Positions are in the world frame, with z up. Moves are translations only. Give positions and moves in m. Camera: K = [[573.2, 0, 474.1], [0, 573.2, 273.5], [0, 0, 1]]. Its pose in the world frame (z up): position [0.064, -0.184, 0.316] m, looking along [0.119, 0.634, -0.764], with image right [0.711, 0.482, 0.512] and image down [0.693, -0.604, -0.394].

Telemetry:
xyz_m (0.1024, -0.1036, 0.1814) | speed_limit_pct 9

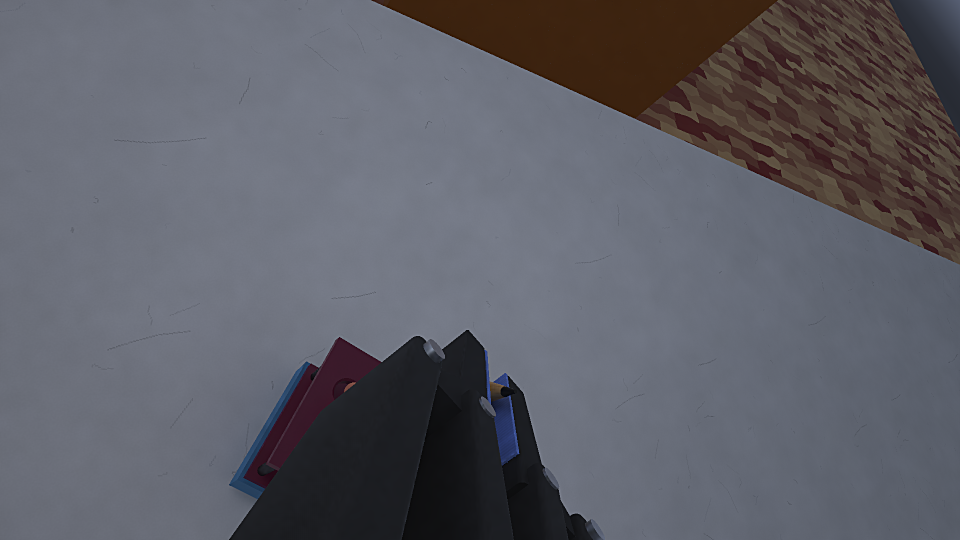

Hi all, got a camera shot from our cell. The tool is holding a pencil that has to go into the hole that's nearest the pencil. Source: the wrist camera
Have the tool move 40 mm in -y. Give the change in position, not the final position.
(0.0000, -0.0400, 0.0000)
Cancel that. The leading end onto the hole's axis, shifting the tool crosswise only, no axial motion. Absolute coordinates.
(0.1009, -0.1046, 0.1814)
